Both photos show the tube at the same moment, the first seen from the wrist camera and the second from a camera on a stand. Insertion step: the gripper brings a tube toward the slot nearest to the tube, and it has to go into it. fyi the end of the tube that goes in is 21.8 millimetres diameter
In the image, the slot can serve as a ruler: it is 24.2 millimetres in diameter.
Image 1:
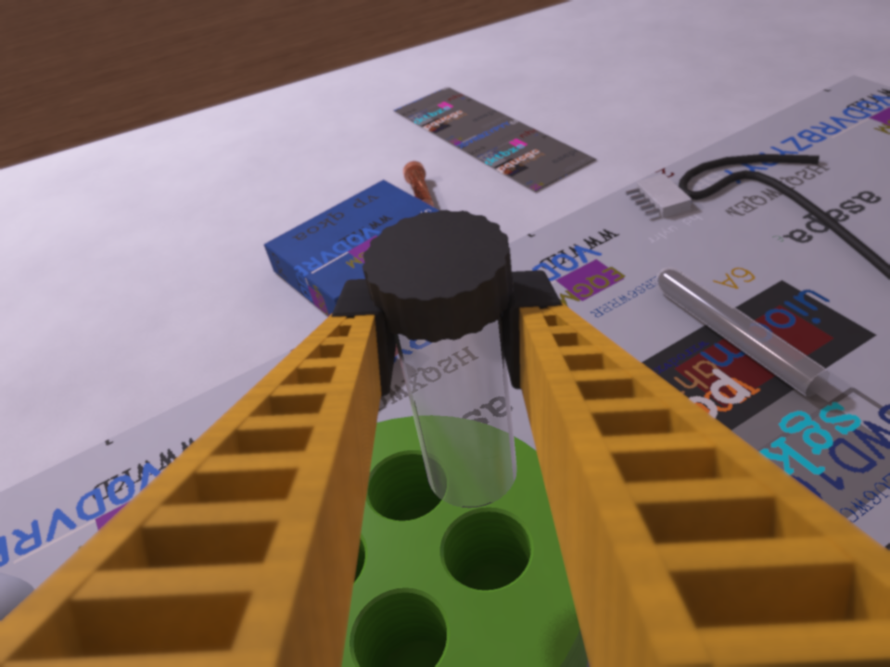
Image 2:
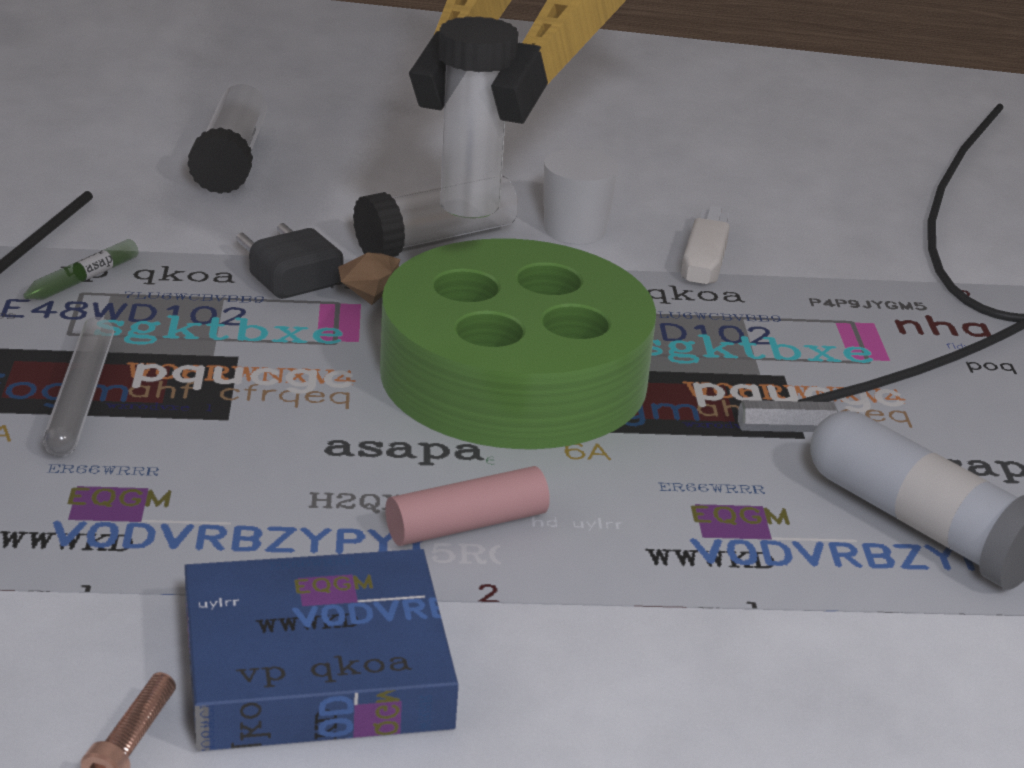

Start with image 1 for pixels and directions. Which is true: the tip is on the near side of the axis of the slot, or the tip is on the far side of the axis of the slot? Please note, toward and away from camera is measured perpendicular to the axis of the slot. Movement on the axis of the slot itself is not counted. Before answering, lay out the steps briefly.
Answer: Image 1: tip at (472, 472), slot at (486, 547)
Image 2: tip at (470, 206), slot at (466, 285)
Let g be the gap along the axis, d the offset away from image 1's camera, and s the offset to the right in image 1
s ≈ 0.1 mm
In image 1 it looks 18.0 mm out along the axis: 0.52 g + 0.86 d = 18.0
In image 2 it looks 28.7 mm out along the axis: 0.88 g - 0.45 d + 0.17 s = 28.7
Solving: g = 33.1 mm, d = 0.9 mm
Final answer: far side
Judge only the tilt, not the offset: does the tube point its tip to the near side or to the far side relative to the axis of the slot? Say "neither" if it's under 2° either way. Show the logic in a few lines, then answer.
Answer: If it were straight, the tube would be seen about 37° from end-on
It's seen about 37° from end-on
Its rear end leans 37 - 37 = 0°
Final answer: neither
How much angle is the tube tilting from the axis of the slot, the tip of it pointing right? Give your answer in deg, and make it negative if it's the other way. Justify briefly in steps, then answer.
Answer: Tip at (472, 472)
50 mm back along its center line: (447, 321)
If it were straight, that would be at (444, 321)
The difference has a component of 2.9 px right
At about 5.03 px/mm, that's 2.9 / 5.03 = 0.6 mm
Its rear end leans asin(0.6 / 50) = 1° that way, so its tip points left
Final answer: -1
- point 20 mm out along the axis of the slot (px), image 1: (478, 506)
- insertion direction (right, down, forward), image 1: [0.14, 0.73, 0.67]
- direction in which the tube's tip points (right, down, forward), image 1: [0.13, 0.73, 0.67]
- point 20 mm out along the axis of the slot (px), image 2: (469, 237)
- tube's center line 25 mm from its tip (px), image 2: (473, 143)
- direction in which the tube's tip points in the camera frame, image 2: [-0.06, 0.85, 0.52]
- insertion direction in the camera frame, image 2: [-0.07, 0.85, 0.53]
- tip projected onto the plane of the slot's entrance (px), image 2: (465, 286)
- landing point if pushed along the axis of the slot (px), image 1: (486, 544)
